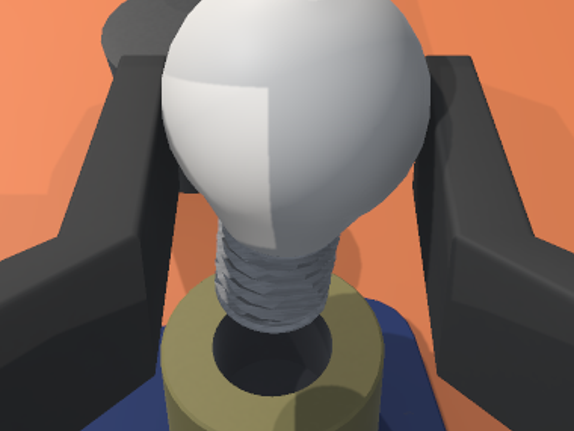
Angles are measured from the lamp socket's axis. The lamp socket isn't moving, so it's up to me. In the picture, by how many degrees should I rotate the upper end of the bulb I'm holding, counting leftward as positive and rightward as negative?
6°

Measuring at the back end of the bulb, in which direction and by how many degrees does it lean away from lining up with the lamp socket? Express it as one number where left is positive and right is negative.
-6°
